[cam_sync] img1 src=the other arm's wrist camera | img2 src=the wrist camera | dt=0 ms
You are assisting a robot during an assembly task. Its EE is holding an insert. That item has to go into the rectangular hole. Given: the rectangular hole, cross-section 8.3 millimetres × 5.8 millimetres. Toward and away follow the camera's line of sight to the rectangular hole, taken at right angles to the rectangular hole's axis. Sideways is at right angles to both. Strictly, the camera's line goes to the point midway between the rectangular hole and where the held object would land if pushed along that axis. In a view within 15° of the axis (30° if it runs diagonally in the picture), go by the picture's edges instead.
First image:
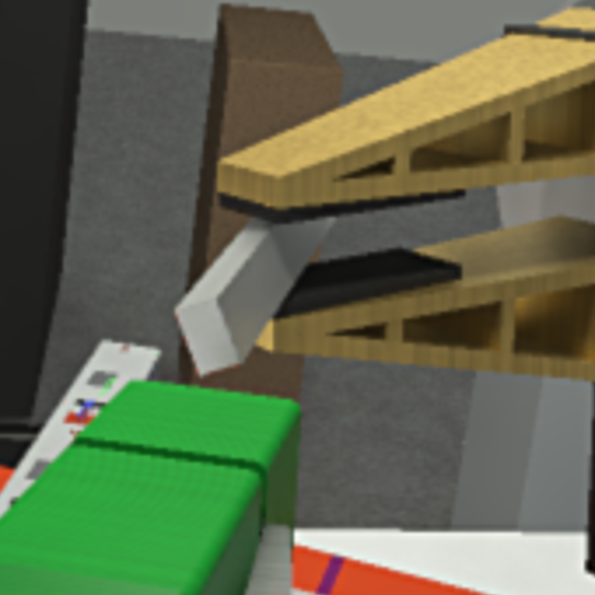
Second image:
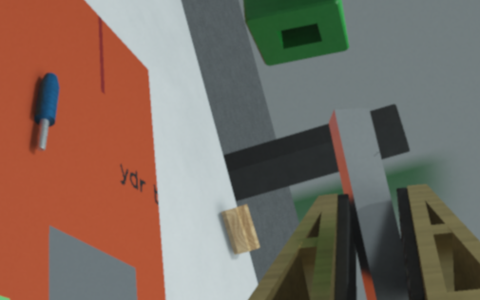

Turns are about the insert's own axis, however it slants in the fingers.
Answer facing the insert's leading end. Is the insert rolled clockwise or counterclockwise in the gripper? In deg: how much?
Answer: 21.4 degrees counterclockwise

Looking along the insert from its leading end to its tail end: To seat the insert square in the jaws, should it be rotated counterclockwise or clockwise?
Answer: Clockwise

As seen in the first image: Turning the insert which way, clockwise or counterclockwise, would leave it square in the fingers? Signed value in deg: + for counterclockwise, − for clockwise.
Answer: -21.4

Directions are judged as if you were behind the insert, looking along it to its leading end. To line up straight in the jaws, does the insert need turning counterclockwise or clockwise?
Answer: Counterclockwise
